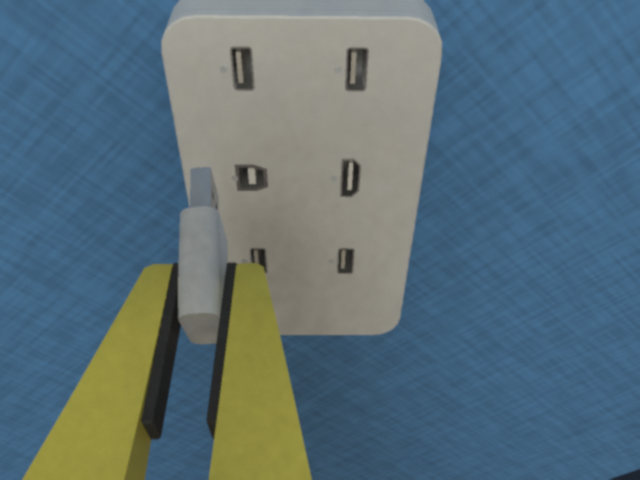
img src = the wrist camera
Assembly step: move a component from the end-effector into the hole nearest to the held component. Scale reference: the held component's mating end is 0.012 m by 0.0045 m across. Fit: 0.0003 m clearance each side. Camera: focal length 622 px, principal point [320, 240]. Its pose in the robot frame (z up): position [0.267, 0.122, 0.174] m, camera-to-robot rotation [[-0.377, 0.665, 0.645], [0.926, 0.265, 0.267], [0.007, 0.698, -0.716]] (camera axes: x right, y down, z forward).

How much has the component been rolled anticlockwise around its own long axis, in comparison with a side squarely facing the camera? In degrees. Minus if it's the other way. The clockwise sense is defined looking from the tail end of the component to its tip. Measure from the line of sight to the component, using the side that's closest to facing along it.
10
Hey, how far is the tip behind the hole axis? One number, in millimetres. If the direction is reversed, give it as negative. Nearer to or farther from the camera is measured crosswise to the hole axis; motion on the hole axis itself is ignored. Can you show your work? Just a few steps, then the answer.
Tip at [204, 181], hole at [242, 69]
Gap along the axis ≈ 45.3 mm
Pushed straight in, it lands at [224, 81]
Its miss has a component of 15.8 px away from the viewer
Scale that way ≈ 3.14 px/mm
Offset = 15.8 / 3.14 = 5.0 mm
Answer: 5.0
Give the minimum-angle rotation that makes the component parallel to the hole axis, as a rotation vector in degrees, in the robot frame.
[11, -14, 0]
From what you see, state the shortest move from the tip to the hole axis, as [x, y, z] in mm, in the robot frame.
[-5.5, 3.5, 0.0]
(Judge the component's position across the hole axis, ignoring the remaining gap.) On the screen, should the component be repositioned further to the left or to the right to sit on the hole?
It should be repositioned further to the right.
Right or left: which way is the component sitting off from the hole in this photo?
left
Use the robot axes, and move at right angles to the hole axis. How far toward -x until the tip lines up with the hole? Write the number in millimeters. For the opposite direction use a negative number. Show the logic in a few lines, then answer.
Move to the right ≈ 4.2 mm, along [-0.13, 0.99, 0.00]
Move away from the viewer ≈ -5.0 mm, along [0.99, 0.13, 0.00]
x: 4.2 × -0.13 + -5.0 × 0.99 = -5.5 mm
Answer: 5.5
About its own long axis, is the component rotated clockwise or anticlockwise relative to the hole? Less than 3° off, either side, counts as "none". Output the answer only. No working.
none
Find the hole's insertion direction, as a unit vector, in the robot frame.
[0.00, 0.00, -1.00]
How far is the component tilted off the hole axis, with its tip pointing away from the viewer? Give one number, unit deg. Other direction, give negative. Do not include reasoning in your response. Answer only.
-15
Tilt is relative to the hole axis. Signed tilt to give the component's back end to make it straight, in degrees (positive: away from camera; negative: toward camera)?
-15°
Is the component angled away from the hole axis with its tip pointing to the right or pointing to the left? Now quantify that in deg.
Left, 9°
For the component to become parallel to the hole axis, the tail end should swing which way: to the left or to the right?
Left
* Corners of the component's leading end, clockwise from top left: [190, 167], [210, 166], [218, 195], [199, 196]
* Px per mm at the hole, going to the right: 3.6
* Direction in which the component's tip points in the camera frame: [-0.08, -0.87, 0.48]
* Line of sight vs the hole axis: 30°
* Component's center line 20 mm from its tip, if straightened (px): [192, 242]
